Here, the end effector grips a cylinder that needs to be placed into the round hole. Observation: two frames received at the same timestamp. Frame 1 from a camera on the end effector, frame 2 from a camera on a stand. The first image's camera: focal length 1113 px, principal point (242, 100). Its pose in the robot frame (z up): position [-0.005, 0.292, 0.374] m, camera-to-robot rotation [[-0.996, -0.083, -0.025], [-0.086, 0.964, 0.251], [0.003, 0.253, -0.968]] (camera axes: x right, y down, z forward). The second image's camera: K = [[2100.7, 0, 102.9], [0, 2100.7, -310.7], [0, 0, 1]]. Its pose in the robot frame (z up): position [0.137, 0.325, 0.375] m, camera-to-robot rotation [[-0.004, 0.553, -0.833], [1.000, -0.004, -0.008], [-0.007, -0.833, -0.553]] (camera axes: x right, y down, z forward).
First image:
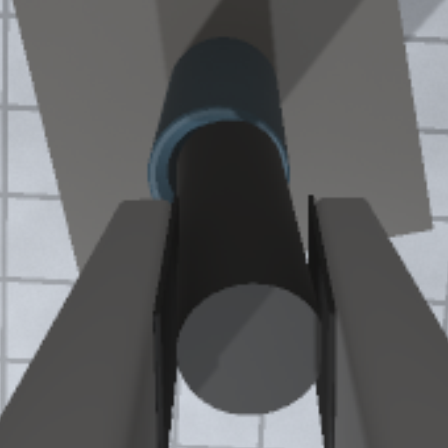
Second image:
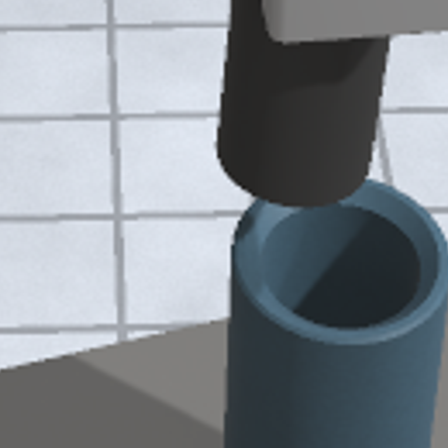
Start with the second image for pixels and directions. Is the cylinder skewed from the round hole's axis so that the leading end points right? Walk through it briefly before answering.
Leading end at (293, 152)
10 mm back along its center line: (303, 73)
If it were straight, that would be at (297, 77)
The difference has a component of 5.6 px right
At about 10.65 px/mm, that's 5.6 / 10.65 = 0.5 mm
Its tail end leans asin(0.5 / 10) = 3° that way, so its leading end points left
=> No

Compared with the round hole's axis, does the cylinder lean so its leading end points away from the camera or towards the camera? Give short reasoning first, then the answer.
If it were straight, the cylinder would be seen about 44° from end-on
It's seen about 48° from end-on
Its tail end leans 48 - 44 = 4° away from the camera, so its leading end points towards the camera
=> Towards
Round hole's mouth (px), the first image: (218, 175)
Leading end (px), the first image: (229, 169)
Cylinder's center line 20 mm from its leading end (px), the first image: (237, 229)
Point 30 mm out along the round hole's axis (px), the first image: (214, 250)
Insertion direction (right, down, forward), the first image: [0.00, -0.25, 0.97]
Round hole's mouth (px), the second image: (341, 252)
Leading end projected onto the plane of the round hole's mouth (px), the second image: (287, 242)
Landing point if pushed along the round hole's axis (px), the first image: (230, 143)
